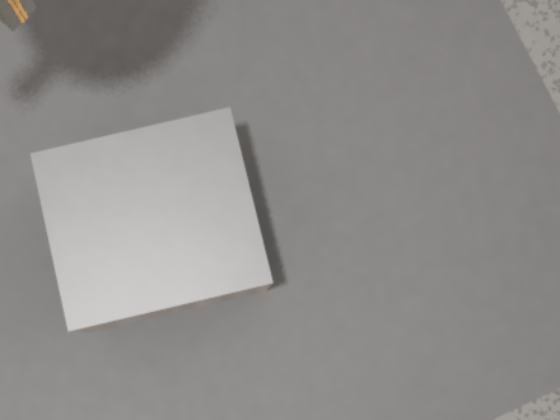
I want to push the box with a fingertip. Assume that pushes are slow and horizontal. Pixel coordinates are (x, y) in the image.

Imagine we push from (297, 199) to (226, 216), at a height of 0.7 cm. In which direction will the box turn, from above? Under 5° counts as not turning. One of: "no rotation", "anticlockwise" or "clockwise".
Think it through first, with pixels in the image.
In the image, it goes mostly left.
The center of mass is at (156, 228). Projected to the push's height, it's at (161, 235).
The push's line passes through the center of mass.
Pushing left, through the center of mass, slides it with almost no turn.
Answer: no rotation
